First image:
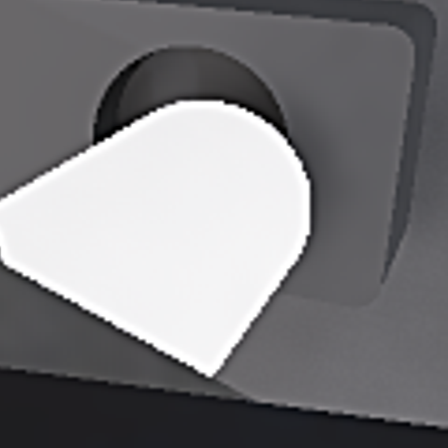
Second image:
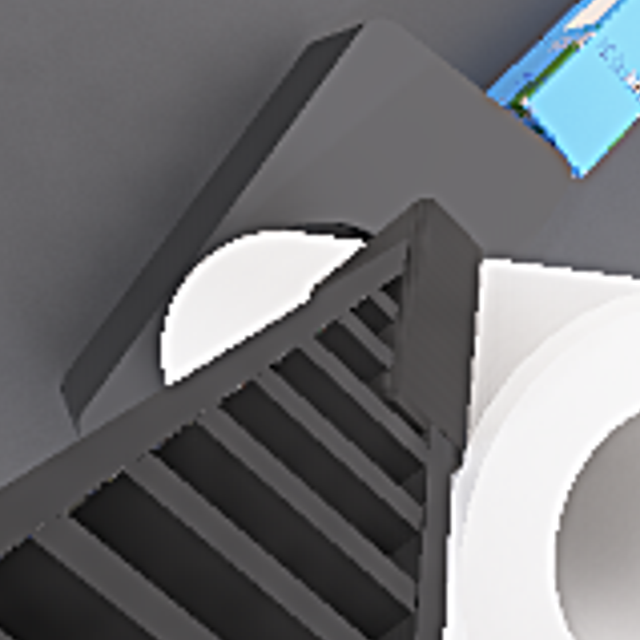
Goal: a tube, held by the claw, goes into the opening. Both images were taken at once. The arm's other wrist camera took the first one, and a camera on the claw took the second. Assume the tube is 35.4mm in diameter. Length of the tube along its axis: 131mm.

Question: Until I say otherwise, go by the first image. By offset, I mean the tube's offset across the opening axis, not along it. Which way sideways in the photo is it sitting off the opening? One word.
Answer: right
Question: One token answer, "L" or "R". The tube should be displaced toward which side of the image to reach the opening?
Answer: L
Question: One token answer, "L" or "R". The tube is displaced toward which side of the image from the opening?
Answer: R
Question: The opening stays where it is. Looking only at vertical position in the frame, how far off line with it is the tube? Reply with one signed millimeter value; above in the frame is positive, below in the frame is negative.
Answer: -7.7 mm
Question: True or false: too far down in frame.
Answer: True
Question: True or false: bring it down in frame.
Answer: False
